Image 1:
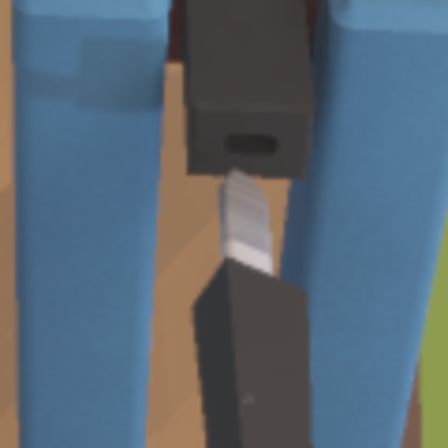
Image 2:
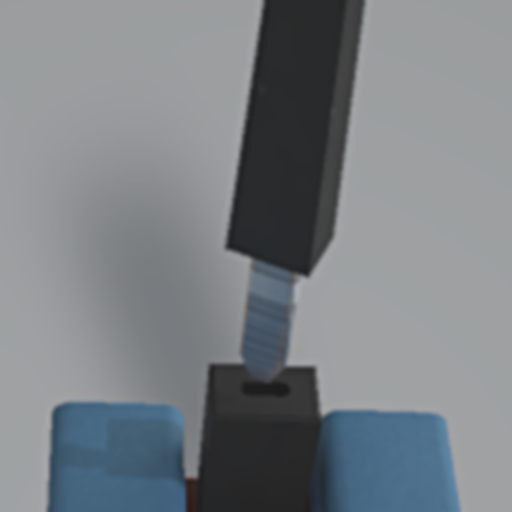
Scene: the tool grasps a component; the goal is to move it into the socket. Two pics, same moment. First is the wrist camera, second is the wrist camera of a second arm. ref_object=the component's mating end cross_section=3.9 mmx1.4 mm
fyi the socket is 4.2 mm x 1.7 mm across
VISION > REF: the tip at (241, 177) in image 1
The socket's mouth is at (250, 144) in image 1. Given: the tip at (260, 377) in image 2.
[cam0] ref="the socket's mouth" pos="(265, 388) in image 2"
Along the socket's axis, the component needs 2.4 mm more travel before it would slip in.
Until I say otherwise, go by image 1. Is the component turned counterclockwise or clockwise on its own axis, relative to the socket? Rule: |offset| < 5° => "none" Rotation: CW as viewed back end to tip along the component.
clockwise

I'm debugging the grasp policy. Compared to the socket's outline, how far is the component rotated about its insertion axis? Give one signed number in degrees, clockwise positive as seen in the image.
25.6°

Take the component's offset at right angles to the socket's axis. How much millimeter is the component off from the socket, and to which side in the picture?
1 mm to the left

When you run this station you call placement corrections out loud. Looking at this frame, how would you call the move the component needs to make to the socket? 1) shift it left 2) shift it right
2

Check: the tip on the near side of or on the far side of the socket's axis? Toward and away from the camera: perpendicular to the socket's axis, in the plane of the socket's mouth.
far side

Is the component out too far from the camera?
Yes
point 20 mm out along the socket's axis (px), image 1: (263, 329)
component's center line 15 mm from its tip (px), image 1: (250, 315)
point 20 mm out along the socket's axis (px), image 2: (295, 183)
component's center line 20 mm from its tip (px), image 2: (291, 164)
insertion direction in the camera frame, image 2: [-0.08, 0.60, 0.80]
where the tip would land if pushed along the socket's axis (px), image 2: (257, 398)
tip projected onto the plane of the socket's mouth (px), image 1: (239, 156)

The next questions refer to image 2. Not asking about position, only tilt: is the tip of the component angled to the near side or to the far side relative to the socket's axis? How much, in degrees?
0.0°
